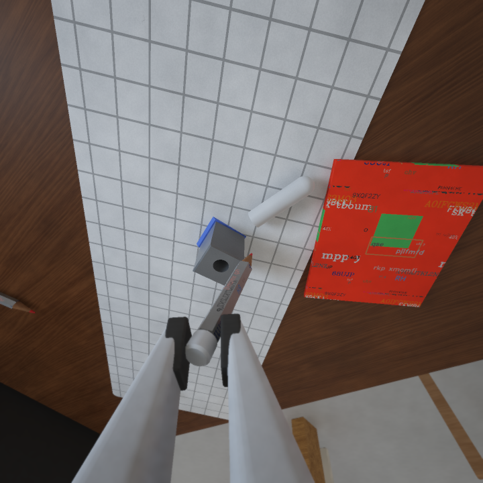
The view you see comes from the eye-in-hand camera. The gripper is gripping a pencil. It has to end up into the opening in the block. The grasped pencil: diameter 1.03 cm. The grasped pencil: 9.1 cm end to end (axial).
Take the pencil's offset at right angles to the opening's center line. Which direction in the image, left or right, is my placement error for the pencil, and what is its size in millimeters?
Right, 22 mm
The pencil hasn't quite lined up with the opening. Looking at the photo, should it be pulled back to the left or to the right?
It should be pulled back to the left.
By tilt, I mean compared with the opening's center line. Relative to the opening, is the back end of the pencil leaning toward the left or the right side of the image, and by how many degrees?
Toward the left side, 15 degrees
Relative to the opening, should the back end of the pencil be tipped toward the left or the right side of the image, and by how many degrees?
Toward the right side, 15 degrees
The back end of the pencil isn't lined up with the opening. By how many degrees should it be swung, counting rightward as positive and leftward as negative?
+15°
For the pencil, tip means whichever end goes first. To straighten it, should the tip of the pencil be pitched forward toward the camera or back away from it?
The tip should be pitched forward toward the camera.
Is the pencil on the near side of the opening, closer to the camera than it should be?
Yes
